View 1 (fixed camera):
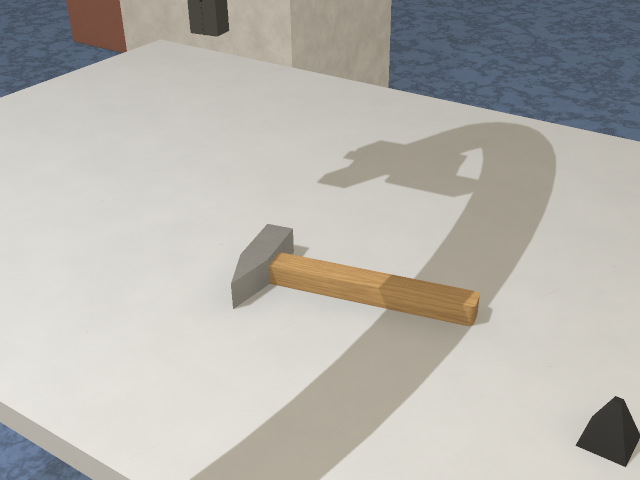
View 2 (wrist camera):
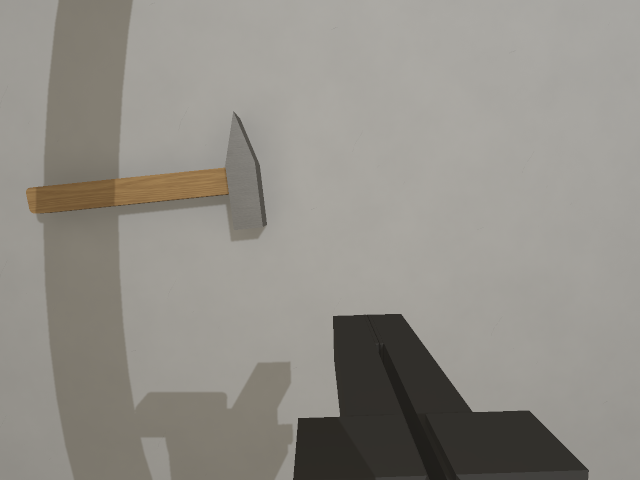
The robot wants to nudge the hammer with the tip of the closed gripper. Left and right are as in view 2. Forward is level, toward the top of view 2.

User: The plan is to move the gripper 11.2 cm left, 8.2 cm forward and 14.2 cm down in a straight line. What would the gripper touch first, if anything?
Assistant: Nothing
